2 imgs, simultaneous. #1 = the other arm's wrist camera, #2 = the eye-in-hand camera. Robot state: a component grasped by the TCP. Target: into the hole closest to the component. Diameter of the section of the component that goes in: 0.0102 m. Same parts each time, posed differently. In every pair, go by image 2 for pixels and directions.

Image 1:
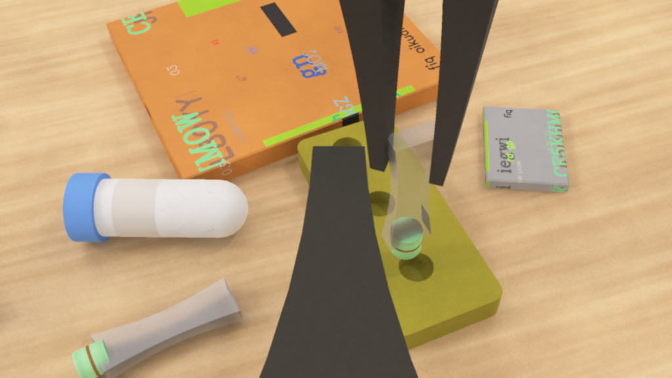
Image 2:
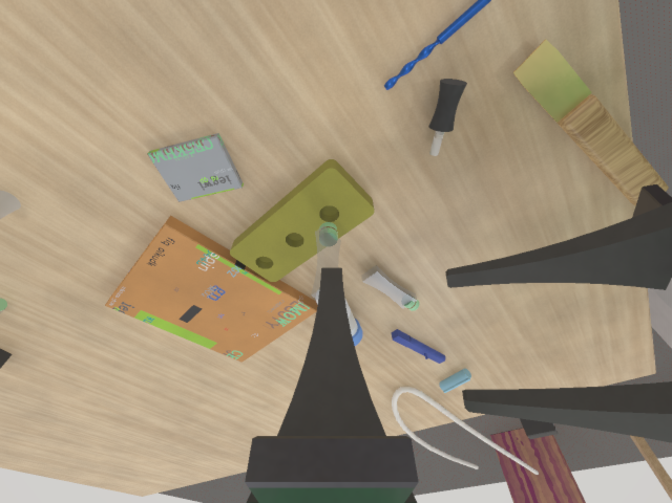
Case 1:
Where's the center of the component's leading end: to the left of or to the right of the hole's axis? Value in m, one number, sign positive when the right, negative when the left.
-0.001
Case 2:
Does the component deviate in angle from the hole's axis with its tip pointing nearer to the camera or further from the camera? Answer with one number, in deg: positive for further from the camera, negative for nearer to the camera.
0
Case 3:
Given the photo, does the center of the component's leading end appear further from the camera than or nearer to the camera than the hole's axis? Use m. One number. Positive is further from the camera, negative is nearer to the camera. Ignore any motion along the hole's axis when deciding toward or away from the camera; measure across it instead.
+0.004
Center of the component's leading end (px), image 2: (328, 229)
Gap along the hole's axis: 0.008 m

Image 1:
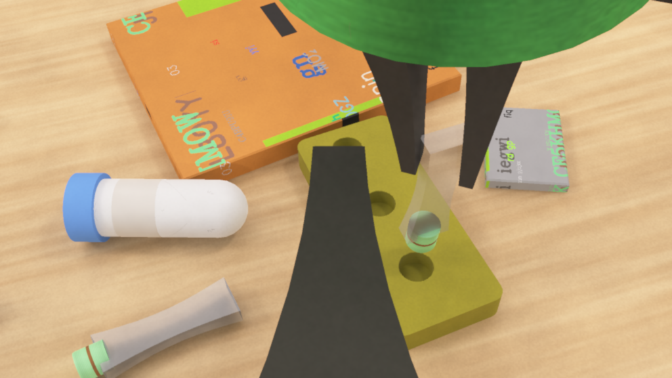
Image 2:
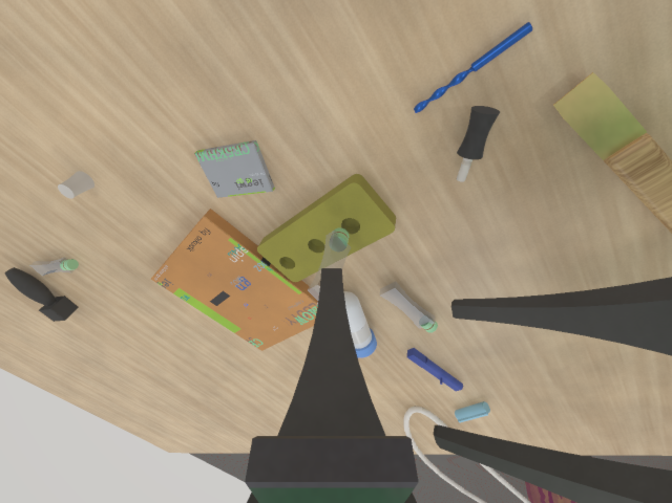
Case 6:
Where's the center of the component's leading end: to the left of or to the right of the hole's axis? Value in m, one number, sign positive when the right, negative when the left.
-0.004
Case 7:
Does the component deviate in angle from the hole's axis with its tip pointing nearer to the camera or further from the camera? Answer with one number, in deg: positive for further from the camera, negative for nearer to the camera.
+6
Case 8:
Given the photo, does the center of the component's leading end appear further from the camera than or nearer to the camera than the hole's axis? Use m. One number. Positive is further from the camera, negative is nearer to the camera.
+0.001
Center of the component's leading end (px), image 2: (340, 235)
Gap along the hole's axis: 0.009 m
